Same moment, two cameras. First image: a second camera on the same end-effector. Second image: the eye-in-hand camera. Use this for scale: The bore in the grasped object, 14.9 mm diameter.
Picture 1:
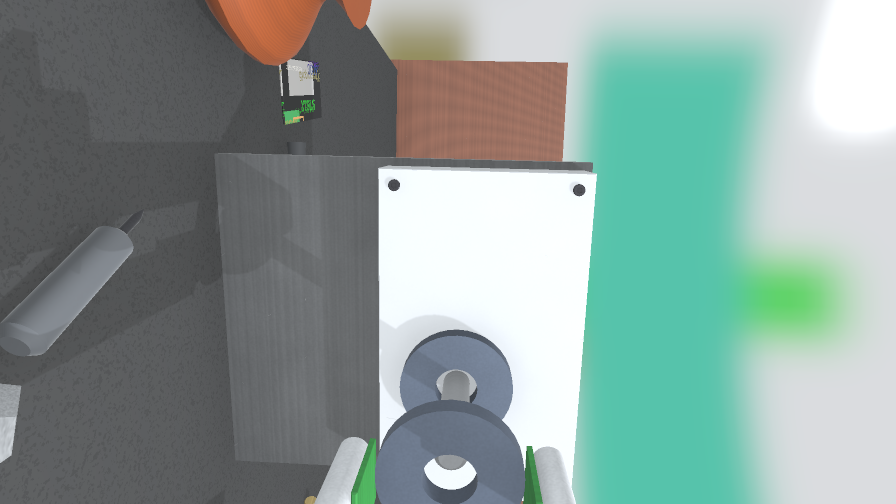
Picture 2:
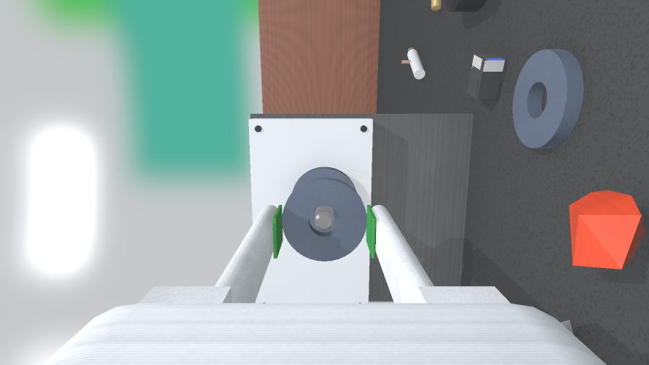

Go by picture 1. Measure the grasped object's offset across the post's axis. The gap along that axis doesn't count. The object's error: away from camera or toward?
Away from the camera.
